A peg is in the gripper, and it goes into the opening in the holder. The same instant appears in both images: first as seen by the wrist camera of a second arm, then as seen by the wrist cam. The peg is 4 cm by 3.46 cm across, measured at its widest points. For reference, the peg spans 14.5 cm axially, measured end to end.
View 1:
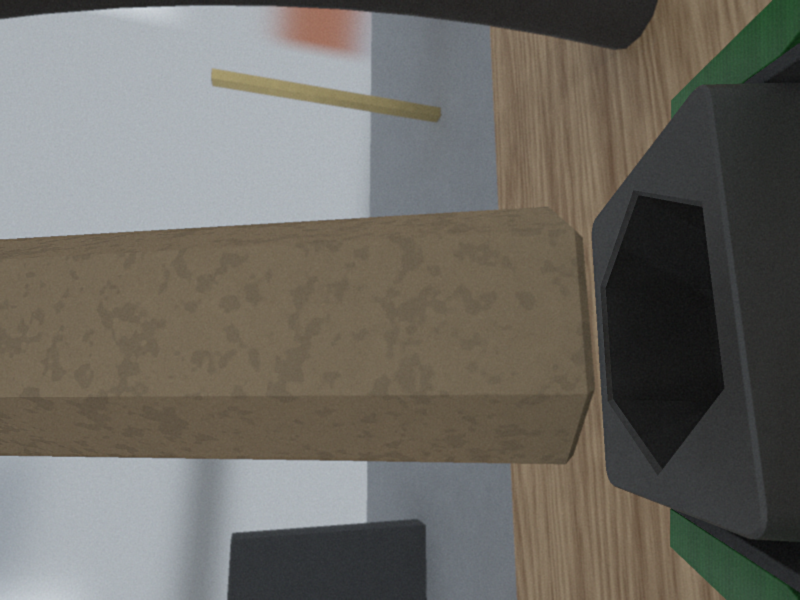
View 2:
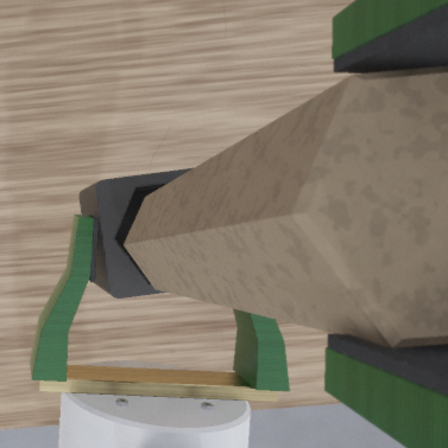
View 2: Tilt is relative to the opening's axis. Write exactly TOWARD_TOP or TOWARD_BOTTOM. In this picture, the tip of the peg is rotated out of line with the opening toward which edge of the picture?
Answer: TOWARD_BOTTOM
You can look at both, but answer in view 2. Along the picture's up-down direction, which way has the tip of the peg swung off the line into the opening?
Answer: Downward
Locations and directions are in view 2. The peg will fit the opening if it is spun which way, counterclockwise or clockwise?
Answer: counterclockwise
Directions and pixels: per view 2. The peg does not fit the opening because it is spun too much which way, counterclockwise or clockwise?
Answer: clockwise
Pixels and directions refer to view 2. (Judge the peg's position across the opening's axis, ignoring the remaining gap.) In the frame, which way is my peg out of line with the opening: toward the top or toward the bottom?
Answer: bottom
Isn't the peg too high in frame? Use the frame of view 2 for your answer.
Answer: No
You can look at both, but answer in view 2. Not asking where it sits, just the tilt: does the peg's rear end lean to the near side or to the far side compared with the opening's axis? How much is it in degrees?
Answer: 3° to the near side
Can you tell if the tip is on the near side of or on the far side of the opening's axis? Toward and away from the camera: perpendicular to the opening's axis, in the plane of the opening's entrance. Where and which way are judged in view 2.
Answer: near side
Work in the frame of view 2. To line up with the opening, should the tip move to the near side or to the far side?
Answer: far side
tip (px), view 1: [564, 328]
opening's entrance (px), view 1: [644, 322]
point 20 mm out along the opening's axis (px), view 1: [516, 320]
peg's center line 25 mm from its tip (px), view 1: [403, 332]
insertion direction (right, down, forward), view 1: [1.00, 0.02, -0.09]
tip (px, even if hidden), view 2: [176, 240]
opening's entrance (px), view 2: [170, 231]
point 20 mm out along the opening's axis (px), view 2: [185, 231]
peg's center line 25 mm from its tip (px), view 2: [194, 238]
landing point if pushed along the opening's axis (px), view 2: [167, 239]
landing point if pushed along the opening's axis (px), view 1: [654, 330]
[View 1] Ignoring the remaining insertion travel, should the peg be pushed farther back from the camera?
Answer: Yes.
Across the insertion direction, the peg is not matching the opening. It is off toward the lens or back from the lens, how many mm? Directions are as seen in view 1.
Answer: Toward the lens, 3.4 mm.
